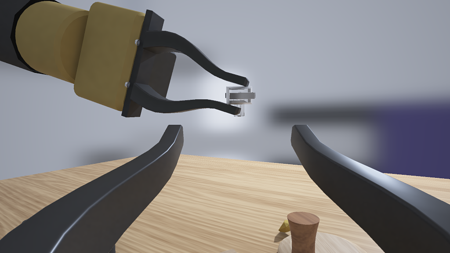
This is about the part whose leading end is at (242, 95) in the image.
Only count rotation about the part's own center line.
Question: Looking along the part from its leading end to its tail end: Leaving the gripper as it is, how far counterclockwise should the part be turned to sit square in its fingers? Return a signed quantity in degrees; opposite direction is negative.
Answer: -18

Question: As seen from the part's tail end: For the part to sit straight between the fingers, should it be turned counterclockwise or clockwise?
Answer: Counterclockwise

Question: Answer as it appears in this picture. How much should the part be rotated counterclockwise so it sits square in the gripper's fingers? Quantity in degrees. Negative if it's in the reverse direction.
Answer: -18

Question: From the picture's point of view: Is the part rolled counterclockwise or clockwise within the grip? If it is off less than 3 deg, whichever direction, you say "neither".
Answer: Counterclockwise
